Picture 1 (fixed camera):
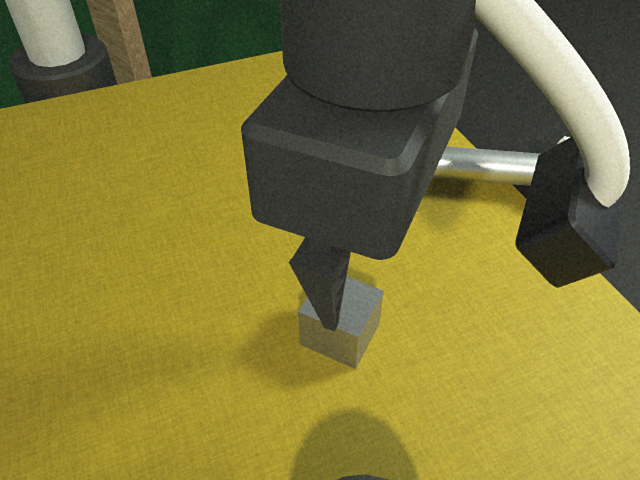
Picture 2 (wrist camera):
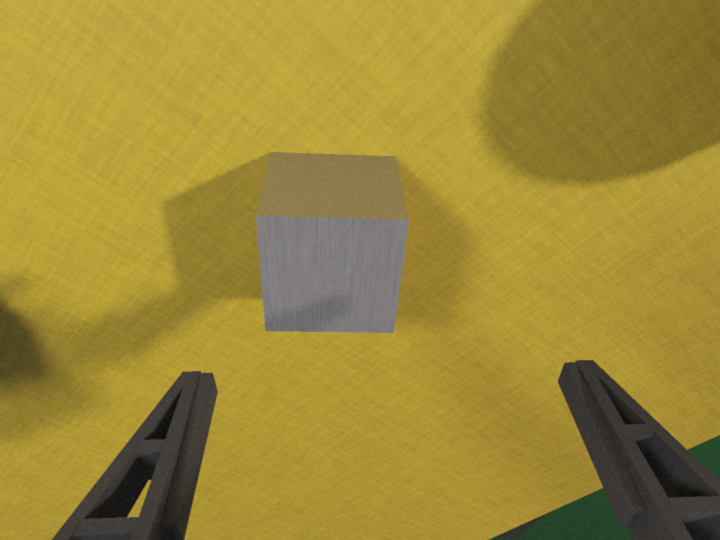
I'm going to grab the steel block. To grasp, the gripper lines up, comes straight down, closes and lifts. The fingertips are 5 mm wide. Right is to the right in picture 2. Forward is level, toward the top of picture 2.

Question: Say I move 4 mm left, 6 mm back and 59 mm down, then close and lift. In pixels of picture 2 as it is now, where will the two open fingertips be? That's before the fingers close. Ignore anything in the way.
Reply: [246, 223] and [466, 218]

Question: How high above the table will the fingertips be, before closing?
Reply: 16 mm

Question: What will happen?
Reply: It's held firmly, and lifts cleanly.

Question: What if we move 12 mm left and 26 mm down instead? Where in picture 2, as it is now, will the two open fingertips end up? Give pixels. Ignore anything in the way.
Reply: [183, 286] and [464, 279]

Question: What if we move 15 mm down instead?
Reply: [230, 321] and [534, 313]

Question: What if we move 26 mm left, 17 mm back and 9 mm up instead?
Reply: [73, 490] and [409, 478]

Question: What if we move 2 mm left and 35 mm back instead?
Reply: [236, 486] and [513, 477]

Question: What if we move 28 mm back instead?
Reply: [239, 468] and [527, 458]

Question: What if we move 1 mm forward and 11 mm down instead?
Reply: [225, 332] and [542, 324]
